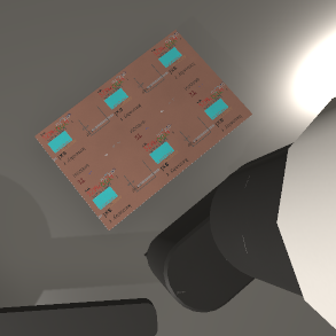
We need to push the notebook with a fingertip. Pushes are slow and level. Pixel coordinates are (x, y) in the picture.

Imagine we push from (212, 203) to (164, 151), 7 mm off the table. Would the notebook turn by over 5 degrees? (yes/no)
no
